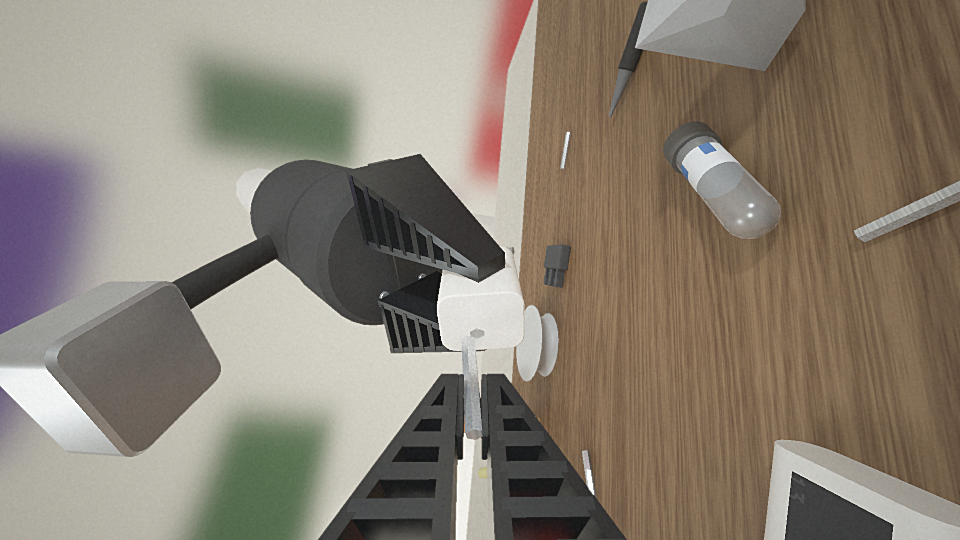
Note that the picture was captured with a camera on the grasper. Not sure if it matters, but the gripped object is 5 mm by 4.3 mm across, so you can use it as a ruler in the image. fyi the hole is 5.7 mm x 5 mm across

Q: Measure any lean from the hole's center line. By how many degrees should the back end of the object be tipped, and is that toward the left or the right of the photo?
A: 3.3°, toward the left.

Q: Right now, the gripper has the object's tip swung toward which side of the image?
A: Left

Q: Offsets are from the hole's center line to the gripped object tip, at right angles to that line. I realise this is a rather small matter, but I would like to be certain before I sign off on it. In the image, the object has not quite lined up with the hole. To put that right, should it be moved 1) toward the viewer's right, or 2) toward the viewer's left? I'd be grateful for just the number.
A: 1
